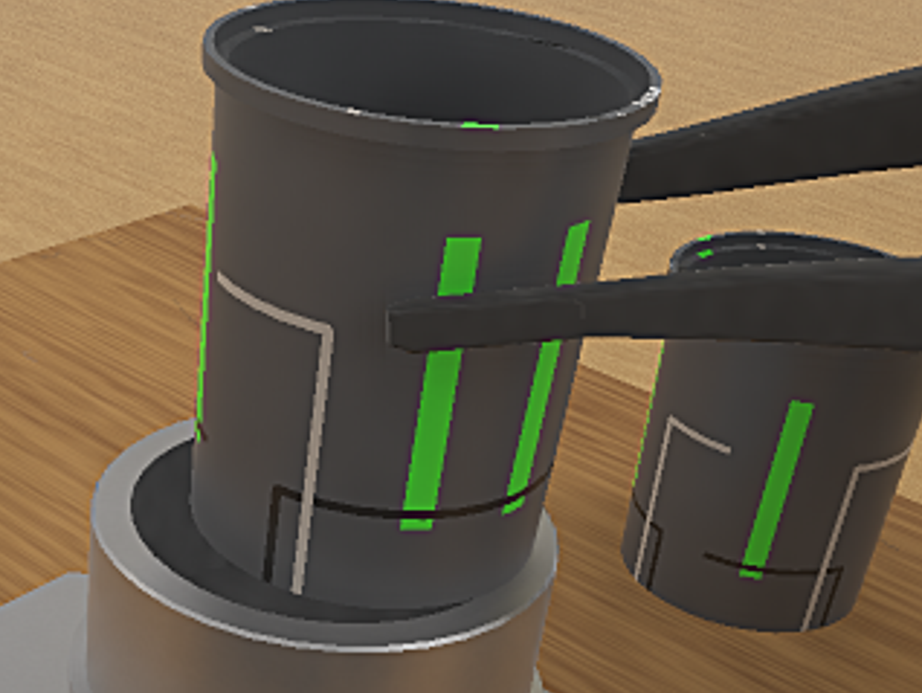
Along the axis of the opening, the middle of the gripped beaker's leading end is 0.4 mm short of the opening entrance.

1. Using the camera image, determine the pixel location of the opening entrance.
[323, 512]
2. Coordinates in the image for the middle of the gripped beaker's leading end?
[361, 511]
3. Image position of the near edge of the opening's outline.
[307, 620]
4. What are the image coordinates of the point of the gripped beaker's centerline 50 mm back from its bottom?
[428, 62]
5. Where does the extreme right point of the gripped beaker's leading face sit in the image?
[534, 534]
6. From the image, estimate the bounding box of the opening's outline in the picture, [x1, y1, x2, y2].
[130, 421, 518, 623]
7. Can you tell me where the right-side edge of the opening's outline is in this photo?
[518, 536]
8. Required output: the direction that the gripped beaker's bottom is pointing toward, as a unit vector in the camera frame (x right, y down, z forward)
[-0.05, 0.84, 0.53]
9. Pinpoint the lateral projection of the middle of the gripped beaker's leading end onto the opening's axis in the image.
[323, 509]
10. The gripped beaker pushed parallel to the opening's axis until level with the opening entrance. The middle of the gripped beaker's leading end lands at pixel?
[360, 514]
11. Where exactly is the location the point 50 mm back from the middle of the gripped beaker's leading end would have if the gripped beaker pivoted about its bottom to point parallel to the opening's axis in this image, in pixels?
[421, 61]
